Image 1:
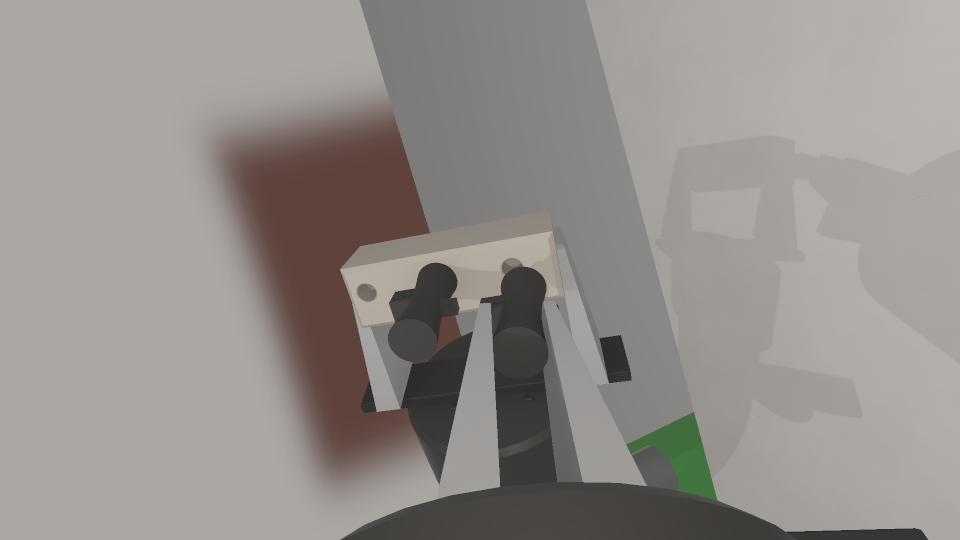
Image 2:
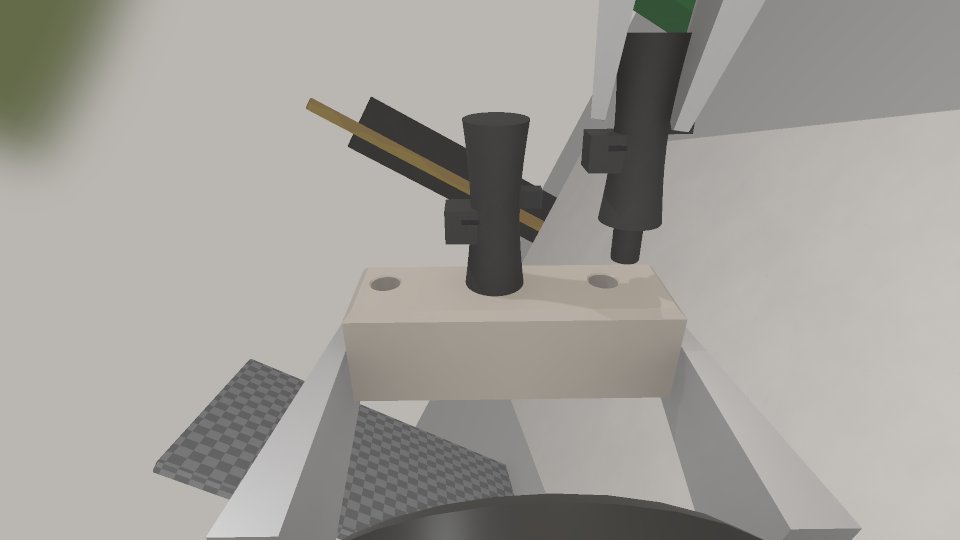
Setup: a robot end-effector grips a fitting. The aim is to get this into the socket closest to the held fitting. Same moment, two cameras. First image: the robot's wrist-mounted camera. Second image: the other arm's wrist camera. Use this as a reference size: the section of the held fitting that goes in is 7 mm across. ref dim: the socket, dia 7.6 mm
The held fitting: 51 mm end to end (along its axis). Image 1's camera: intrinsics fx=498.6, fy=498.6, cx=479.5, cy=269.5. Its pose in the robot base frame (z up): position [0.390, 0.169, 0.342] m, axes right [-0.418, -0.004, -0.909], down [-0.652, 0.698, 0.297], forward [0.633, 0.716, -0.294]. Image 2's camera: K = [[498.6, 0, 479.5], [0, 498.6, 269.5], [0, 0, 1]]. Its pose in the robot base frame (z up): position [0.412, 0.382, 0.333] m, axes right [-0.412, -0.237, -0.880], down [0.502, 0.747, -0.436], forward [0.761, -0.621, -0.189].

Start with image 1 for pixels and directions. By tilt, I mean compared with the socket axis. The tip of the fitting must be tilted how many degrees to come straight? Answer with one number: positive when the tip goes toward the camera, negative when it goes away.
+3°
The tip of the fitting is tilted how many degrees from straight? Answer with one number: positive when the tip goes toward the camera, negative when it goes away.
-3°
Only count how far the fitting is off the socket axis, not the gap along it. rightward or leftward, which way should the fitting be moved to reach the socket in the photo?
leftward
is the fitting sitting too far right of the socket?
yes
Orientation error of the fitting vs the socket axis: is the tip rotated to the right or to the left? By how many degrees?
right, 1°
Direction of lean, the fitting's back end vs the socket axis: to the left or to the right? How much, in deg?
left, 1°
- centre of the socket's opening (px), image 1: [512, 268]
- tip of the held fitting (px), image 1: [524, 276]
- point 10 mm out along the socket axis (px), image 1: [511, 280]
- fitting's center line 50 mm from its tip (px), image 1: [518, 350]
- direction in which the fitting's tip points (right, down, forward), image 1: [0.11, -0.37, 0.92]
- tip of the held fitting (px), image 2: [624, 258]
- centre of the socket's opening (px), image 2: [603, 280]
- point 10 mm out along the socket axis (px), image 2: [607, 245]
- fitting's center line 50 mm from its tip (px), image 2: [652, 40]
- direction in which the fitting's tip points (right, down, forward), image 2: [0.01, 0.90, 0.43]
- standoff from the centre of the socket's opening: 7 mm
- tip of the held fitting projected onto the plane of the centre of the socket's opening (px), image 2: [621, 281]
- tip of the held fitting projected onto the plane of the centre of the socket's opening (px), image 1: [524, 268]
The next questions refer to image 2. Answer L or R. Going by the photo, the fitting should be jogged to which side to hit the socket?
L
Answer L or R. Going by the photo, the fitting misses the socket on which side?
R
